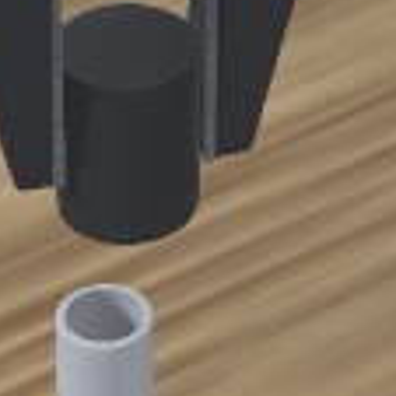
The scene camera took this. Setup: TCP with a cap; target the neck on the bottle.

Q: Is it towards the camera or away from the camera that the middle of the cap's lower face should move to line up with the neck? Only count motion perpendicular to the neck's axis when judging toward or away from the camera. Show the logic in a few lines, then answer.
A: Lower end at [128, 201], neck at [104, 315]
Gap along the axis ≈ 12.0 mm
Pushed straight on, it lands at [128, 288]
Its miss has a component of 26.3 px away from the camera
Scale that way ≈ 6.23 px/mm
Offset = 26.3 / 6.23 = 4.2 mm
So: Towards

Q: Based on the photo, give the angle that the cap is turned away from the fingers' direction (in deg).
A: 1 deg

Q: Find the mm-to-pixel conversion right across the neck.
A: 9.4

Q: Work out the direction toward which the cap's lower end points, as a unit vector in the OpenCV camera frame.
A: [-0.04, 0.86, 0.51]
